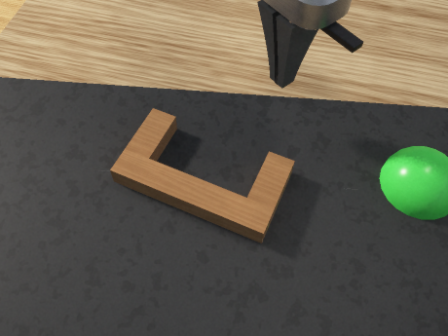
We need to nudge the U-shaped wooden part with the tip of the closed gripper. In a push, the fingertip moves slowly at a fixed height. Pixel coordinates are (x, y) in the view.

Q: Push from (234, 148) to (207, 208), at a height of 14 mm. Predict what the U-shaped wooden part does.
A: It slides, and turns clockwise by about 20° (seen from above).
